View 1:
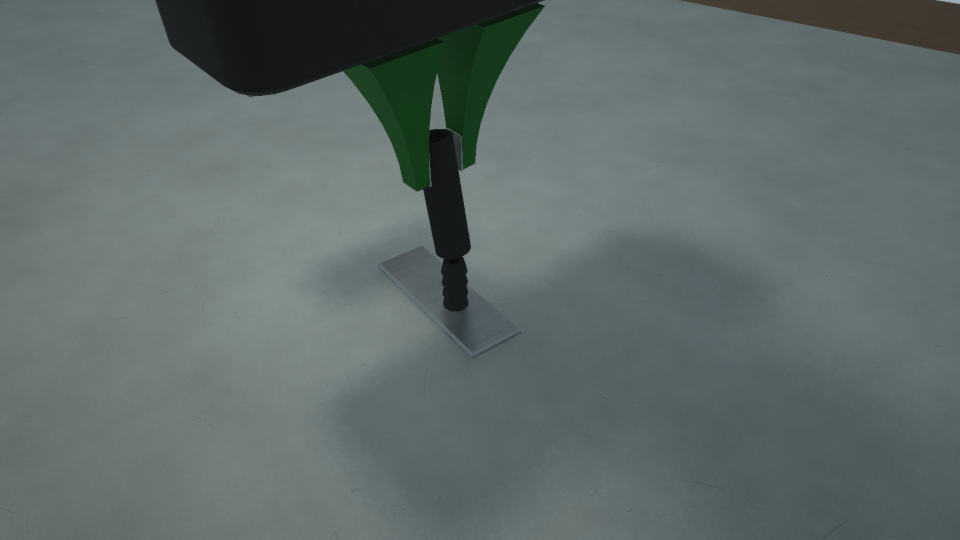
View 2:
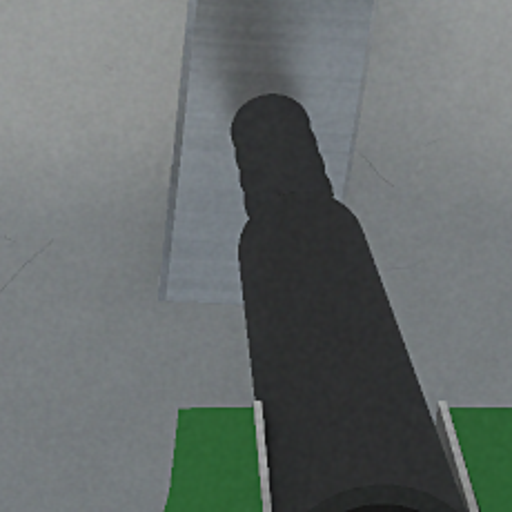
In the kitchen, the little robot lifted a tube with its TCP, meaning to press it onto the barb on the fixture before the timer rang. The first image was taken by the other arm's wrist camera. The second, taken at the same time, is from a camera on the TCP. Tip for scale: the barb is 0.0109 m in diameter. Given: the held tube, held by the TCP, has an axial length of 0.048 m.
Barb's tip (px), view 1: (453,260)
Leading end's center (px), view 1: (453,249)
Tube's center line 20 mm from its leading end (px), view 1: (445,205)
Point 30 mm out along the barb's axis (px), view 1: (450,196)
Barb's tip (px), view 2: (295,223)
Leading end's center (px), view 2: (301,249)
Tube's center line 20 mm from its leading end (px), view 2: (325,348)
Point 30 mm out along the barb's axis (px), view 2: (342,405)
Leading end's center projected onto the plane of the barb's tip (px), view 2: (295,223)
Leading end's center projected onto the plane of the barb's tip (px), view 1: (453,260)

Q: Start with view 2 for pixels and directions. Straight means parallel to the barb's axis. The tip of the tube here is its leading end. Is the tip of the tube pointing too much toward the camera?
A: No

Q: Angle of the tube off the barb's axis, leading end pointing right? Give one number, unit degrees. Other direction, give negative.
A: 1

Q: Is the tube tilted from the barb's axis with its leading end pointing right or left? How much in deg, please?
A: 1 degree right
